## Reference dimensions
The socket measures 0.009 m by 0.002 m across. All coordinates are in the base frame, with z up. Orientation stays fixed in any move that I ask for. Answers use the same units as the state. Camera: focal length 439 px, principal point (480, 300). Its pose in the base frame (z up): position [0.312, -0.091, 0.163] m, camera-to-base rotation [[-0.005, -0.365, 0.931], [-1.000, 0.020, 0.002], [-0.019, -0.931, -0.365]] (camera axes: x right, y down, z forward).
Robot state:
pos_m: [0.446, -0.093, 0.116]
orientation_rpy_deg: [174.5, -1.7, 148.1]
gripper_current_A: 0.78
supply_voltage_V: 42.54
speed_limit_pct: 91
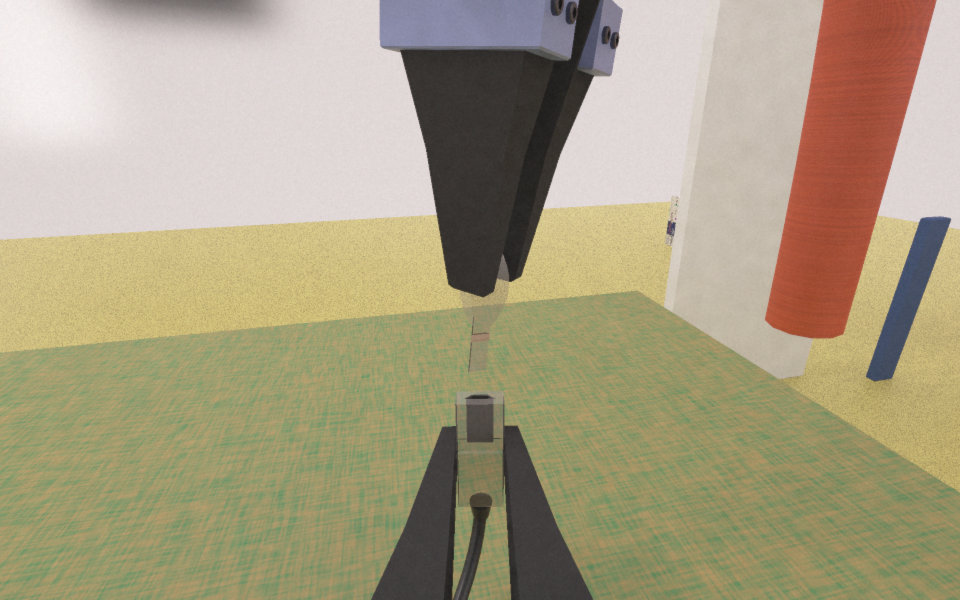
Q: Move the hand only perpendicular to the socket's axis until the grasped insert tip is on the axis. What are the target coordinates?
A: [0.437, -0.094, 0.117]
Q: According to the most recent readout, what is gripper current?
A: 0.78 A
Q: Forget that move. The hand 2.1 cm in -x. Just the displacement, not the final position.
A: [-0.021, 0.000, 0.000]
